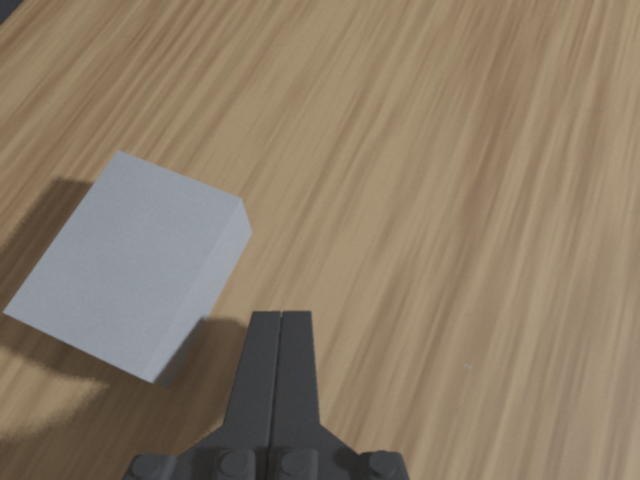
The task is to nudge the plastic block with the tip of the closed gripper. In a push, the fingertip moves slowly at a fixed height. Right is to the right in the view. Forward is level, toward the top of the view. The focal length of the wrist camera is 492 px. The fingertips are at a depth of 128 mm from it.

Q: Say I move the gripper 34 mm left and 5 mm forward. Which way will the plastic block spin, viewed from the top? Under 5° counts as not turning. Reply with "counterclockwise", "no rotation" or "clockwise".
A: clockwise
